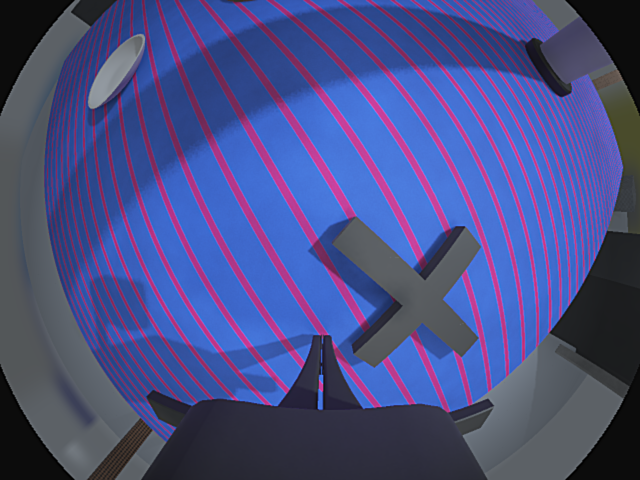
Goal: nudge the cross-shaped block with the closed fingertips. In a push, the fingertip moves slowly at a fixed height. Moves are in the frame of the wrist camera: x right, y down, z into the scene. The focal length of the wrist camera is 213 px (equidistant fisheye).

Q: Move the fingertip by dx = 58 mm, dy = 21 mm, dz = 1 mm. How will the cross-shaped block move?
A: It slides, and turns counterclockwise by about 35° (seen from above).

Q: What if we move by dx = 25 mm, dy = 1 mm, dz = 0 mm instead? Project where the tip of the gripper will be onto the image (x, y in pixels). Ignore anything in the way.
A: (362, 337)

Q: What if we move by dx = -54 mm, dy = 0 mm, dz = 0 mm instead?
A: (239, 333)

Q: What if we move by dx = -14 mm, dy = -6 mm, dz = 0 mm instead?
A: (299, 329)
